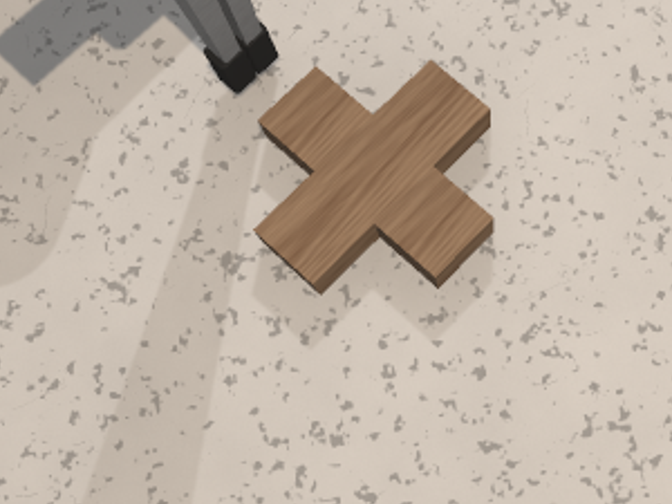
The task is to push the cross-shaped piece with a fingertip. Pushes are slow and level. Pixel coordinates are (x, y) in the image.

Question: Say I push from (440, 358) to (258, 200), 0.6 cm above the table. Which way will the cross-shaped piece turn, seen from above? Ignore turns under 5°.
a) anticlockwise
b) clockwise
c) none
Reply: b
